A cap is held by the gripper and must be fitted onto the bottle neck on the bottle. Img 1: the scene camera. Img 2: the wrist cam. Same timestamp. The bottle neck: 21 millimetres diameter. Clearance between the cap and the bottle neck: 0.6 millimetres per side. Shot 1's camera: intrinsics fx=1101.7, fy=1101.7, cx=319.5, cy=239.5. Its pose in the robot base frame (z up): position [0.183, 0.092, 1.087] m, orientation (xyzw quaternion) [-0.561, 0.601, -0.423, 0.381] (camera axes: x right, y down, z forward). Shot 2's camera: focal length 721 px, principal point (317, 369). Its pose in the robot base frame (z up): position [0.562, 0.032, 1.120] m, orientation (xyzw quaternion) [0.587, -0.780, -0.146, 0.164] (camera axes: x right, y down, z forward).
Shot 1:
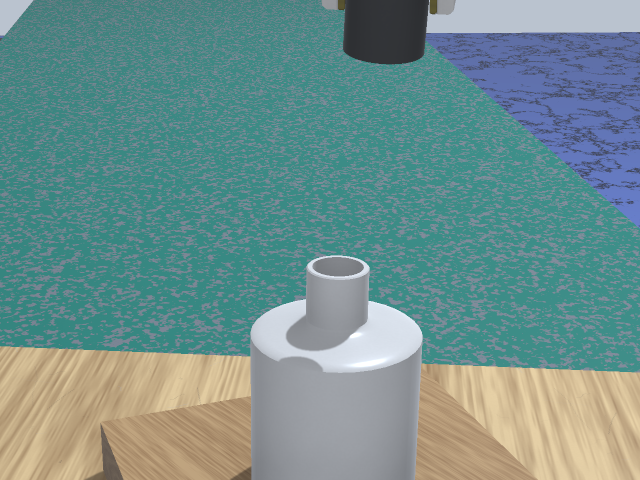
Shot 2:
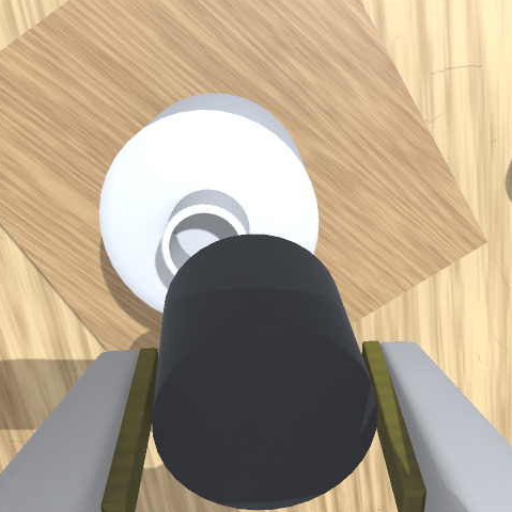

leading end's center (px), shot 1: (383, 51)
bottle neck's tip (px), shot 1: (338, 266)
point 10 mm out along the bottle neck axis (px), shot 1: (338, 238)
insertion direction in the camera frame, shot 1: [-0.02, 0.94, 0.35]
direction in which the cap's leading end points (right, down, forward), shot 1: [-0.04, 0.88, 0.47]
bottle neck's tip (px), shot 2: (205, 248)
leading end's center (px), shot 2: (253, 316)
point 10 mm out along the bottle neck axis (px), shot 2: (203, 260)
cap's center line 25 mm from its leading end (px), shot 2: (266, 415)
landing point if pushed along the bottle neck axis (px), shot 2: (252, 210)
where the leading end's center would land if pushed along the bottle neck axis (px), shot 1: (375, 259)

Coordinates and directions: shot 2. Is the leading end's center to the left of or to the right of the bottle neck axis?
right

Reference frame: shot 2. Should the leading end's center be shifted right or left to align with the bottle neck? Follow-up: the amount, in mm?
left, 11.5 mm

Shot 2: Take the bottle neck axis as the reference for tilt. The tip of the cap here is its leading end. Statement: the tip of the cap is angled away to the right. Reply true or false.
false

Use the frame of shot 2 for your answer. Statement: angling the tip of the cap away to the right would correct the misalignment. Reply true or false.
true

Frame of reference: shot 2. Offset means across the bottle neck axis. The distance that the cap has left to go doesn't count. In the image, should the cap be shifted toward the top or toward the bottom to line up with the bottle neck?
Toward the bottom

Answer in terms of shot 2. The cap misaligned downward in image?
No

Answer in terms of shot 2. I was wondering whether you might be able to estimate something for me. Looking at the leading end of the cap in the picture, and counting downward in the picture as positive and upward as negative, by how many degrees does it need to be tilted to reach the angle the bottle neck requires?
+7°

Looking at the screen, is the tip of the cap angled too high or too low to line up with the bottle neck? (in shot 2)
Too high

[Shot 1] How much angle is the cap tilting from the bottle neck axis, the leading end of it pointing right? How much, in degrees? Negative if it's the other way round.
-2

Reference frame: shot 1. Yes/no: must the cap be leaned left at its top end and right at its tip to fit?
yes

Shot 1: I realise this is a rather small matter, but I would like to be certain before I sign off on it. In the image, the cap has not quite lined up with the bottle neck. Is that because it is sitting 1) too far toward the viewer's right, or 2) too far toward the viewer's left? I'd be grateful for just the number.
1

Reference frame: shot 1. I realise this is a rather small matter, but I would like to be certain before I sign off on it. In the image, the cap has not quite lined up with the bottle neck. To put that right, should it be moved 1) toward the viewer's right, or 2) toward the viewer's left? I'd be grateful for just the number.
2
